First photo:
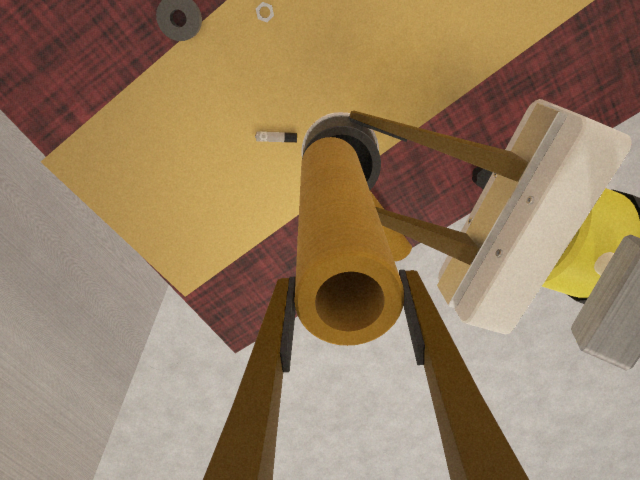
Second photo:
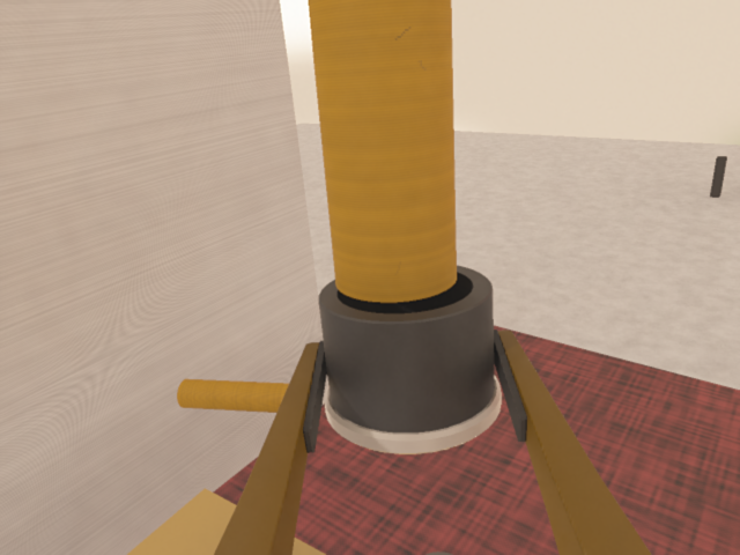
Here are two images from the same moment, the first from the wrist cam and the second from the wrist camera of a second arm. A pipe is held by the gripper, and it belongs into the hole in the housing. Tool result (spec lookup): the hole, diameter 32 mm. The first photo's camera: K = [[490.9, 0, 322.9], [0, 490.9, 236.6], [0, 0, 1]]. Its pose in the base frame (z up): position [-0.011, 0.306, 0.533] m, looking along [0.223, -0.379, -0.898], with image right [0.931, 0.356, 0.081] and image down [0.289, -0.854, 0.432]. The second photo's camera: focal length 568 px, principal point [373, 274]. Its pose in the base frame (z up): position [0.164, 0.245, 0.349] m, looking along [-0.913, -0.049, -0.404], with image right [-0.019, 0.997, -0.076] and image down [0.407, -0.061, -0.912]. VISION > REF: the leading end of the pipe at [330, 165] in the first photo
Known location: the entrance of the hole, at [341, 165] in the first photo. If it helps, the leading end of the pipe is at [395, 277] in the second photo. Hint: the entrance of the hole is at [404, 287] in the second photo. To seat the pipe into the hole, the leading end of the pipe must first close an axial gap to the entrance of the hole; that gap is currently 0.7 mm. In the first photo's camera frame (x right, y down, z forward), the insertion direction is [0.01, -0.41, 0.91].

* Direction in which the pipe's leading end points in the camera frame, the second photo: [0.07, 0.93, 0.35]
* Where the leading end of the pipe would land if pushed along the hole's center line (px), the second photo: [396, 280]
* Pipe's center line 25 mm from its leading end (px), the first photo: [332, 180]
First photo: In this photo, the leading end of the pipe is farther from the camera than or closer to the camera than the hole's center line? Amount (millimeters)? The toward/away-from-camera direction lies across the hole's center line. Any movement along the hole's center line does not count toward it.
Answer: 0 mm
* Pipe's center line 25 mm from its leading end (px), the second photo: [389, 175]
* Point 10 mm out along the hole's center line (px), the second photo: [401, 246]
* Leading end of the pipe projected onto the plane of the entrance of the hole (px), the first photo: [330, 165]
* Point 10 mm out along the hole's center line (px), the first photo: [341, 171]
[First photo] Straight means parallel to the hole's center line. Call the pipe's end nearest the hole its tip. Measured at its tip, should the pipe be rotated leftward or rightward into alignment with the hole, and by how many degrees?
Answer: Rightward, 2°
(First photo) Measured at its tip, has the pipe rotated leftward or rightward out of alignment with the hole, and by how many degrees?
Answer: Leftward, 2°
